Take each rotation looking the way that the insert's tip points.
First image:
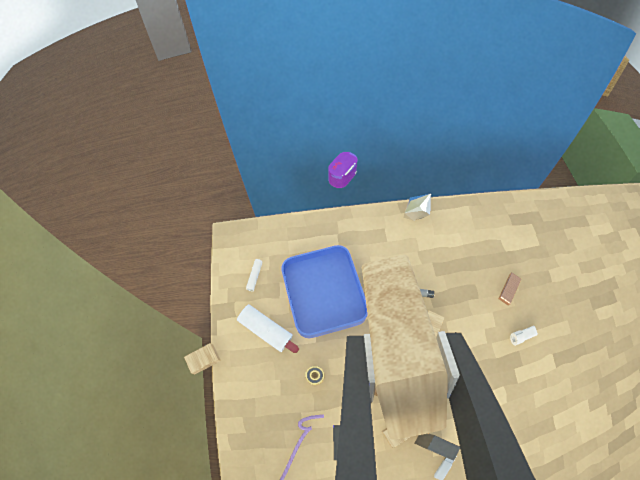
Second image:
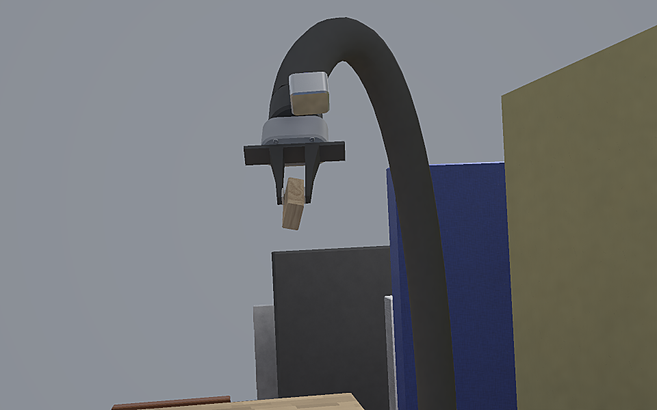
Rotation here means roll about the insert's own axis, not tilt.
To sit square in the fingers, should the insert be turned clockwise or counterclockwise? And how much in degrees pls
Clockwise, 15.0°
